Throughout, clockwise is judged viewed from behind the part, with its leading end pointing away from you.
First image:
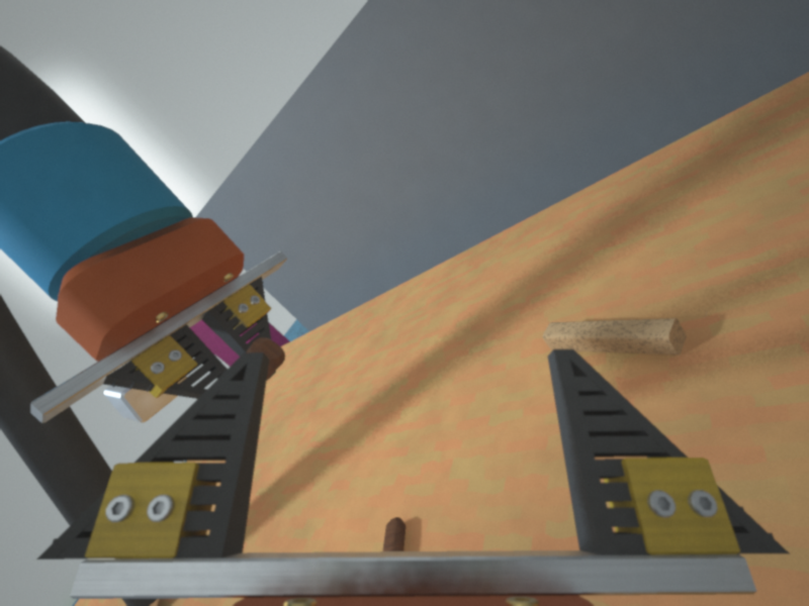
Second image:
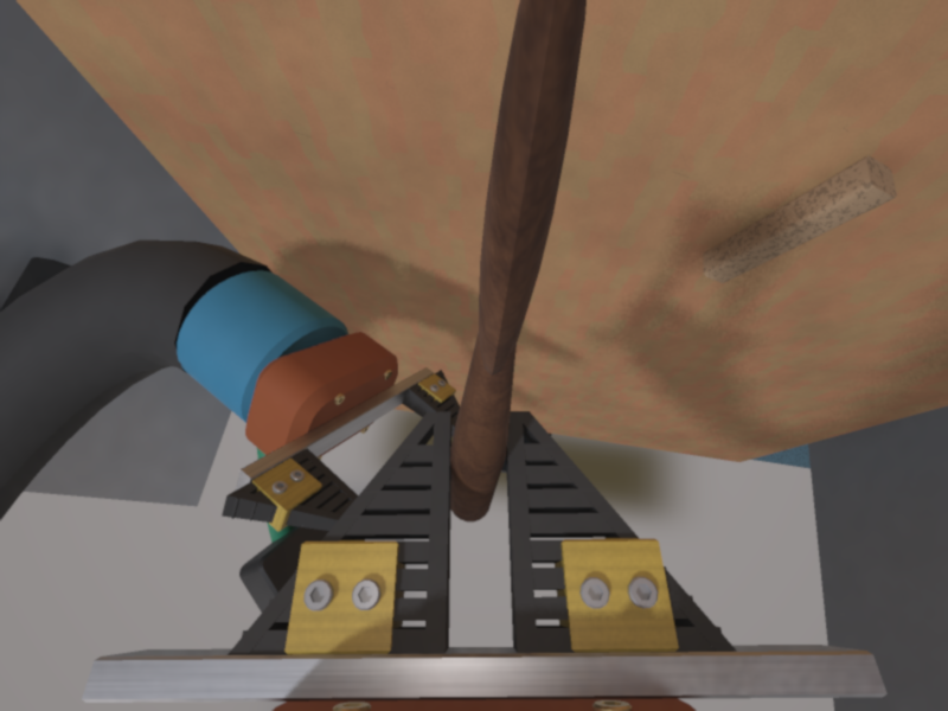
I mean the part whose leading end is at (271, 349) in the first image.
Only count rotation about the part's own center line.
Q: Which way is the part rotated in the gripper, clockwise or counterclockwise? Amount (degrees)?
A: clockwise, 9°
